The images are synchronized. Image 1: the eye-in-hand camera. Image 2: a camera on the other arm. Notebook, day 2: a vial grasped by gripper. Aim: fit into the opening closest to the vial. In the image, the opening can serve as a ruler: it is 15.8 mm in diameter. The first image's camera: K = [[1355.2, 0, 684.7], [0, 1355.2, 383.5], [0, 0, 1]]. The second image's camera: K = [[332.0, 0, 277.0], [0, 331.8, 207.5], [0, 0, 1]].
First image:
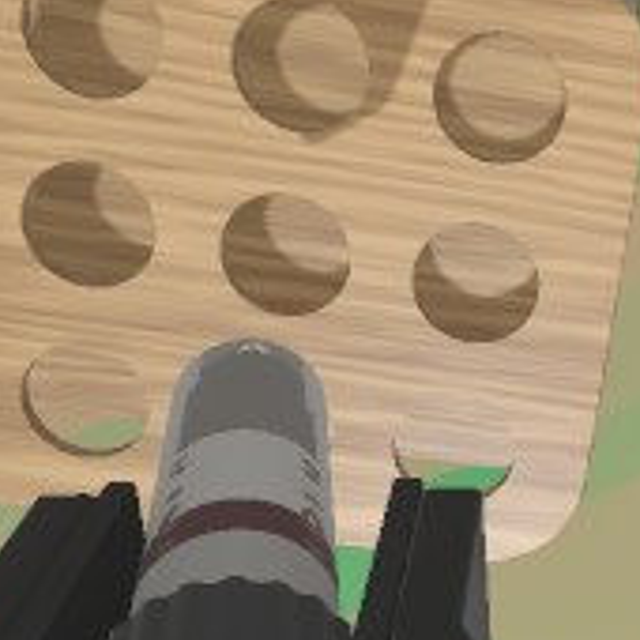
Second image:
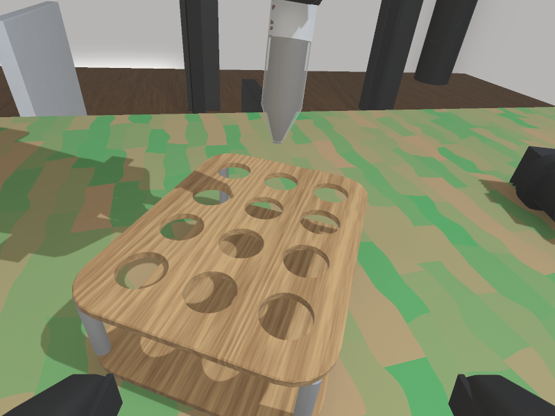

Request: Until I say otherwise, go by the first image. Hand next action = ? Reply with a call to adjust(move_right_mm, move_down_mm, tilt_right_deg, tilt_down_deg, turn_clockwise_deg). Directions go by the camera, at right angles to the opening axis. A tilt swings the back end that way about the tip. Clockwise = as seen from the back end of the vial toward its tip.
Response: adjust(-2.0, -3.0, -11, -1, 0)
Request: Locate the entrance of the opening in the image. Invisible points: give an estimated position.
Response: [285, 255]
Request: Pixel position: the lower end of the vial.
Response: [252, 359]
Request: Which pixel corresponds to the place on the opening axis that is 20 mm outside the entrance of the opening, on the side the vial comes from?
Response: [247, 308]
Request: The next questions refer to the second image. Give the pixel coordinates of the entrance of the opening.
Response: [263, 207]
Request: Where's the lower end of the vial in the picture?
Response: [277, 142]
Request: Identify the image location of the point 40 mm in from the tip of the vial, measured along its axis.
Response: [292, 16]
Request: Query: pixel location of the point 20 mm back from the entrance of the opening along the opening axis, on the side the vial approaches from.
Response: [266, 163]
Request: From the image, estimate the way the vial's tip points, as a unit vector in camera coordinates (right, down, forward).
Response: [-0.12, 0.91, 0.40]
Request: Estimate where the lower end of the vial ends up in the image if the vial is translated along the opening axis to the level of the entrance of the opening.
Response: [271, 205]
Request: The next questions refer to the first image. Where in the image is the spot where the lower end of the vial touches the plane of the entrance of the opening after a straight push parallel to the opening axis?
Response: [304, 278]
